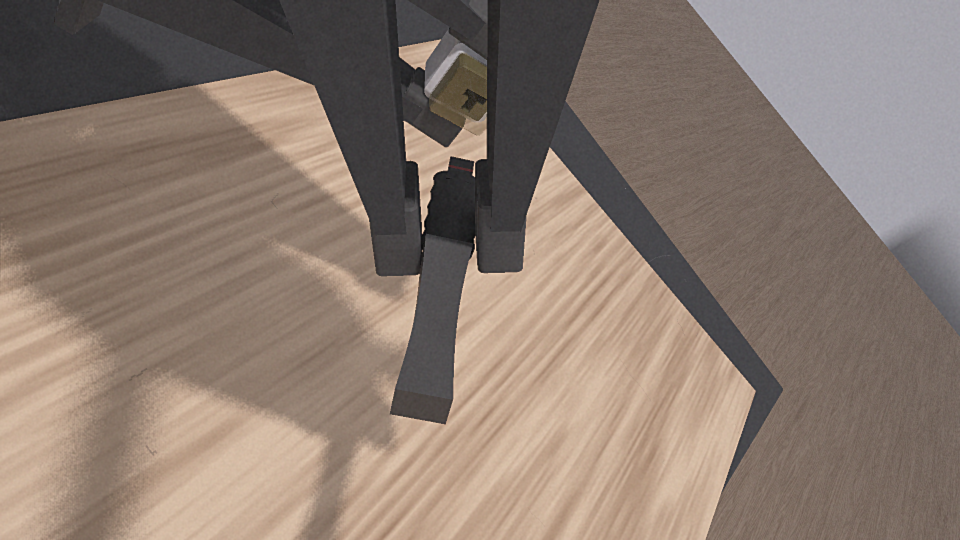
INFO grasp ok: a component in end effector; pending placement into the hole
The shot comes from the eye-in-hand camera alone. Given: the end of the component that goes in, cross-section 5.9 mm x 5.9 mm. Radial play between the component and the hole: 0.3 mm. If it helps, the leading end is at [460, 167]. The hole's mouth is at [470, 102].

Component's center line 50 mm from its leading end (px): [434, 321]
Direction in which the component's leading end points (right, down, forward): [0.08, -0.69, 0.72]
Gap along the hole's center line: 29 mm
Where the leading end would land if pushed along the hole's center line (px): [458, 99]
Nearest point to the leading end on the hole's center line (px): [473, 170]
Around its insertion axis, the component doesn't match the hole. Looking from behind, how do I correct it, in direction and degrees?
Clockwise by 23°
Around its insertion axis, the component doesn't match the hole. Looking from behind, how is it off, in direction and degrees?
Counter-clockwise by 23°
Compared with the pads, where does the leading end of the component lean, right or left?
Right
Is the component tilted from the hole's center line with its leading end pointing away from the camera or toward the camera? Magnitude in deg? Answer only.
Away, 3°
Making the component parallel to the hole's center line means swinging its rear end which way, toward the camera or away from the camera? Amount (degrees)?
Away, 3°
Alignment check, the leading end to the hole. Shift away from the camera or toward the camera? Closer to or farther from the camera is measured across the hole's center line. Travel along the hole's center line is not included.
Away
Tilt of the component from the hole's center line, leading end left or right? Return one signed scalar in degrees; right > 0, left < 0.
+6
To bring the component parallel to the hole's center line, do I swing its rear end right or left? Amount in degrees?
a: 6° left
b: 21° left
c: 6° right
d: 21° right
c
